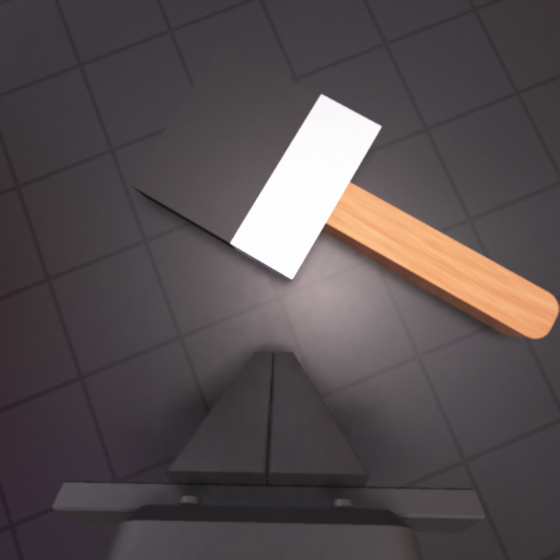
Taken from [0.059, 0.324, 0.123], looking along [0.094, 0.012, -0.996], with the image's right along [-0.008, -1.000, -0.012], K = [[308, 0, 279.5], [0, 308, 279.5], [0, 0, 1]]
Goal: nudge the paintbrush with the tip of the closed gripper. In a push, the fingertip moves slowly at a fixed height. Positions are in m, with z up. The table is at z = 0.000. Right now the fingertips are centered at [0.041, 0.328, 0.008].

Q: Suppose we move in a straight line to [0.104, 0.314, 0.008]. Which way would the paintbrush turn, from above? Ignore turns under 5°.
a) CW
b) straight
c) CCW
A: b

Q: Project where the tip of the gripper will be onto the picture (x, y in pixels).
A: [309, 191]
